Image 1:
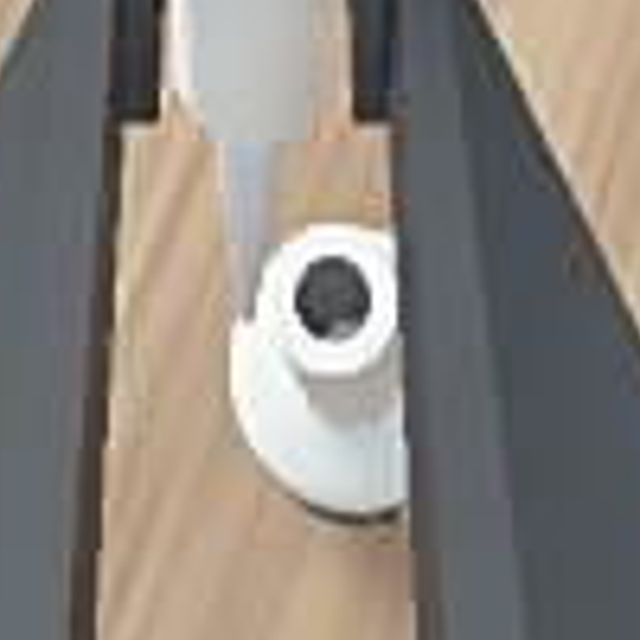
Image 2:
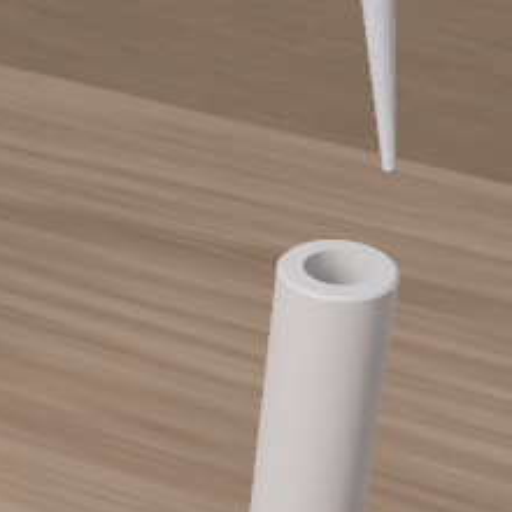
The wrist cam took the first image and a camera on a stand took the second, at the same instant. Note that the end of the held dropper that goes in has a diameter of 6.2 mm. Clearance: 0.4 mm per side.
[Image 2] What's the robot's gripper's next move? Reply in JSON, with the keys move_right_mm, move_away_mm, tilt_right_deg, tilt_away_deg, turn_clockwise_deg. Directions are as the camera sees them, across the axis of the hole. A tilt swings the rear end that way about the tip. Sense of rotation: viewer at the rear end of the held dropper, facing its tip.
{"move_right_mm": -3.6, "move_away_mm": 6.2, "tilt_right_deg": 11, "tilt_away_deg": -4, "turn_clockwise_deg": 0}
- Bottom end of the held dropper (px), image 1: (248, 317)
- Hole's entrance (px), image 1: (332, 298)
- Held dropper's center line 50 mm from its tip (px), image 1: (252, 66)
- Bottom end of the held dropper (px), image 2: (389, 167)
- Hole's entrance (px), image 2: (338, 267)
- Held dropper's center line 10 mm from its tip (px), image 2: (382, 67)
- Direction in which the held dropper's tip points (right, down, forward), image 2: [0.20, 0.84, 0.51]
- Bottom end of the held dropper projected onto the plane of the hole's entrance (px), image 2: (370, 302)
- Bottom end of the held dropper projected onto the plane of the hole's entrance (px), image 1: (260, 338)
